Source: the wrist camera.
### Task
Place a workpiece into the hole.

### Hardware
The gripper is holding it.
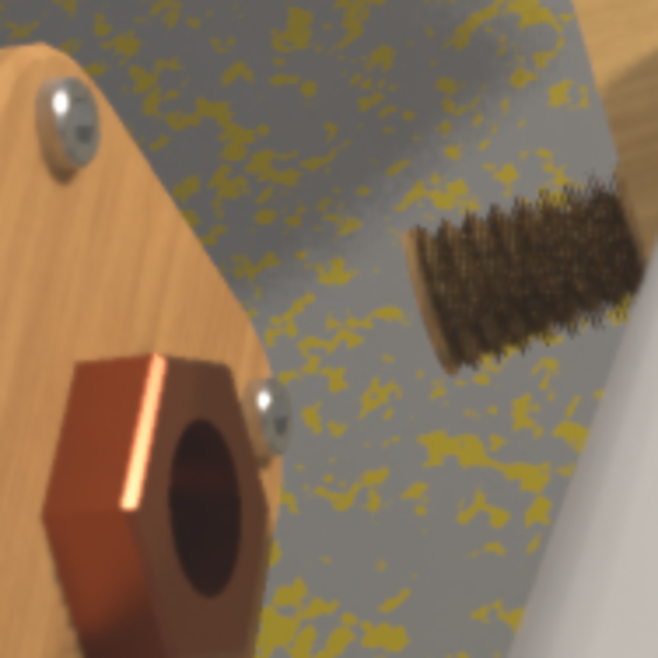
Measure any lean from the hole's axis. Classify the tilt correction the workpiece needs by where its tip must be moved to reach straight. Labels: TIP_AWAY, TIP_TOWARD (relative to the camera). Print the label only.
TIP_AWAY

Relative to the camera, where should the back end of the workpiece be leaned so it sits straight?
Toward the camera

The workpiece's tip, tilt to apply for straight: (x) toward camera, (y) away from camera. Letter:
y

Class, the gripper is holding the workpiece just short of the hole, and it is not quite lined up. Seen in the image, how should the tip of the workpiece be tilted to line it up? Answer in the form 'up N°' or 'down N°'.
up 12°

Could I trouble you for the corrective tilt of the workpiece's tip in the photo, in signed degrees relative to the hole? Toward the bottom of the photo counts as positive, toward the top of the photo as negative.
-12°

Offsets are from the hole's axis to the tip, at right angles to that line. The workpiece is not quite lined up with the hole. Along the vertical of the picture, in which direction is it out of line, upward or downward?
Upward

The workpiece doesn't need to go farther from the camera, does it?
Yes, it does.
